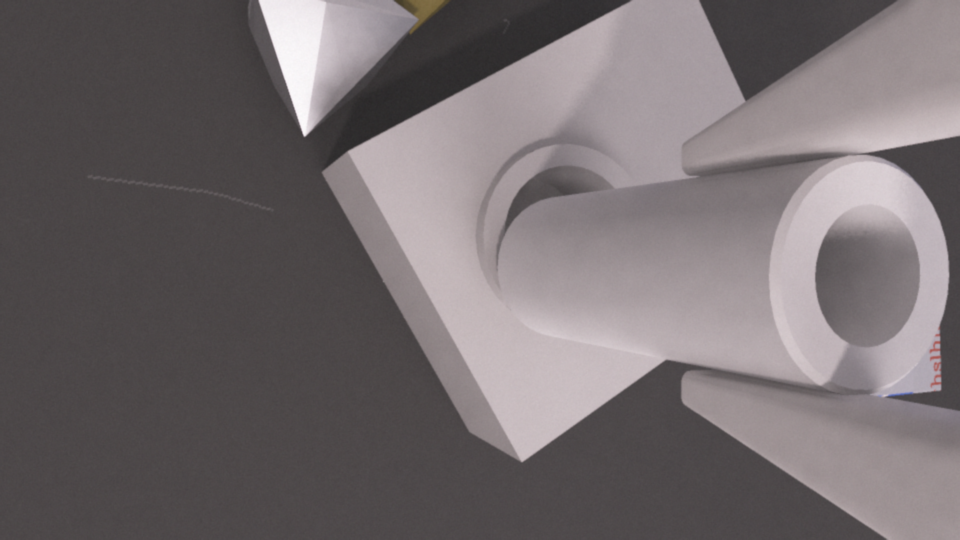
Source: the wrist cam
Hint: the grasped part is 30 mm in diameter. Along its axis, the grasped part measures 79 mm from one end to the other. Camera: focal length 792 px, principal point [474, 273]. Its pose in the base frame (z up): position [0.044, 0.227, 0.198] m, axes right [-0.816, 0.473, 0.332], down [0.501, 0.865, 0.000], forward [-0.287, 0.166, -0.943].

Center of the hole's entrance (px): [570, 236]
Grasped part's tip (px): [561, 266]
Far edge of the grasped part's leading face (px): [620, 262]
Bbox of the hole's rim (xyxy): [504, 165, 631, 306]
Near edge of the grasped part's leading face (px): [497, 271]
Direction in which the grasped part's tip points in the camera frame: [-0.38, -0.02, 0.92]
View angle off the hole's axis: 26°
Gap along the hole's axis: 3.4 mm
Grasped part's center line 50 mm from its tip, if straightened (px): [701, 264]
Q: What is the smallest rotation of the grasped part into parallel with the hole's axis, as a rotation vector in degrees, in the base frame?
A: [3, 2, 0]
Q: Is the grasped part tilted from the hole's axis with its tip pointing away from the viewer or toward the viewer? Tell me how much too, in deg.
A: Toward, 3°
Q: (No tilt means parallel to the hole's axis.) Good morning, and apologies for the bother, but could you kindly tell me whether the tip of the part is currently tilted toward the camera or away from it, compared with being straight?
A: Toward
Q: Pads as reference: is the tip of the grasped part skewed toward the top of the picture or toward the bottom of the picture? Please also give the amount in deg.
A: Up, 1°
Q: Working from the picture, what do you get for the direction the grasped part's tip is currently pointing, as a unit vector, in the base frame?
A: [0.04, -0.05, -1.00]
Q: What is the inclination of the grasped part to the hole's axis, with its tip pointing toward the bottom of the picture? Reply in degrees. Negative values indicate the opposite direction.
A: -1
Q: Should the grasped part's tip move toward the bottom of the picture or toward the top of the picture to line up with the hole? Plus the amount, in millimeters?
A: Up, 6.5 mm
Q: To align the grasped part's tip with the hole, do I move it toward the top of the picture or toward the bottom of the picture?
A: Up
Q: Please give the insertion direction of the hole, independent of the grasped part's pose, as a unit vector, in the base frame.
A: [0.00, 0.00, -1.00]
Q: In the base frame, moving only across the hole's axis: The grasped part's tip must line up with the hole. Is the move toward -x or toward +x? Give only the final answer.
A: -x
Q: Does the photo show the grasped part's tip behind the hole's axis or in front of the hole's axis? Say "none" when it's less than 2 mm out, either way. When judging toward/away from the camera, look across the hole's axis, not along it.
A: In front
